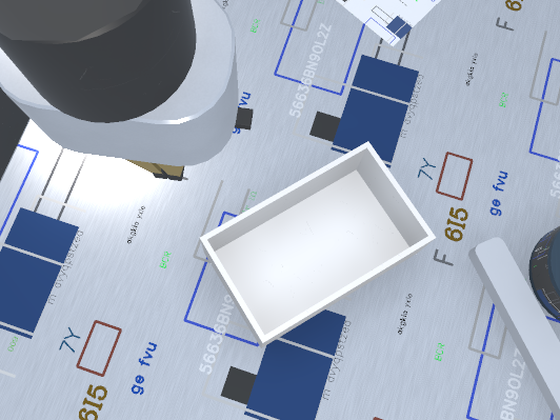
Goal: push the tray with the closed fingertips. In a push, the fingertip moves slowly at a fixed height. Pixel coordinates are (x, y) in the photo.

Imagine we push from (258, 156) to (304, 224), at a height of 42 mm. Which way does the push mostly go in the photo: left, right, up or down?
down

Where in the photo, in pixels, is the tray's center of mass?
(313, 247)

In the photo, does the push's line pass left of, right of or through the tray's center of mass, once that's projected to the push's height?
Through it

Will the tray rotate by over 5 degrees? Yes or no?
No
